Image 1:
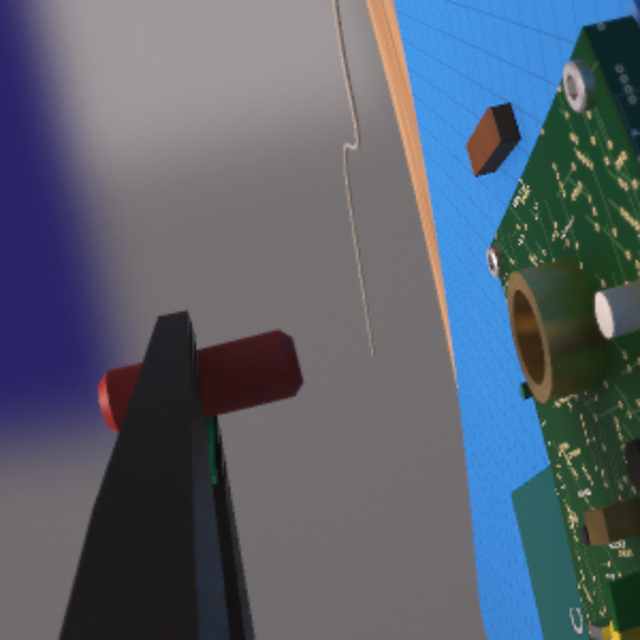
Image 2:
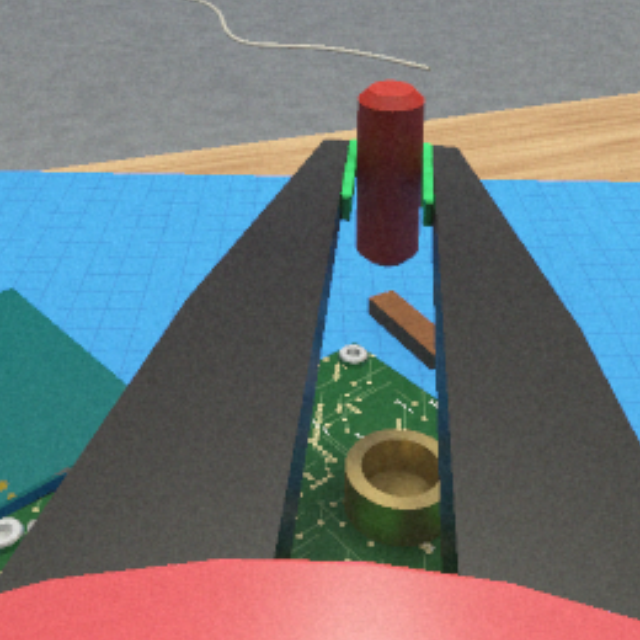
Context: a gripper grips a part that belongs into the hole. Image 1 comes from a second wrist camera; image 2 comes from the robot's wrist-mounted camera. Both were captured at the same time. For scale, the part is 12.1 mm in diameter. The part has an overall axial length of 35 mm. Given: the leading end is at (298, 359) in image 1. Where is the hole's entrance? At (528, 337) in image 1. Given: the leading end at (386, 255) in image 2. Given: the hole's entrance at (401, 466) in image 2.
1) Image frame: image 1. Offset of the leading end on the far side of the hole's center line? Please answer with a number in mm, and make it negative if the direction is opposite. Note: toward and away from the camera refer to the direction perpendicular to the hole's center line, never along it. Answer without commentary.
16.8
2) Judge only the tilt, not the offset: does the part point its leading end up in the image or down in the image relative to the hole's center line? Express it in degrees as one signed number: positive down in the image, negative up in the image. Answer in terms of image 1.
-2
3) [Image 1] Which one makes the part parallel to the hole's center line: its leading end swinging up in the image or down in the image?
down
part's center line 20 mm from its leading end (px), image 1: (185, 387)
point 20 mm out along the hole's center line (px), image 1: (406, 369)
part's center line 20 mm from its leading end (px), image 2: (389, 162)
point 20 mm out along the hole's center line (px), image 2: (407, 380)
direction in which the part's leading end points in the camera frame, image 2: [-0.01, 0.92, 0.39]
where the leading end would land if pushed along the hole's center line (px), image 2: (377, 406)
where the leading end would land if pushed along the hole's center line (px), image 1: (498, 311)
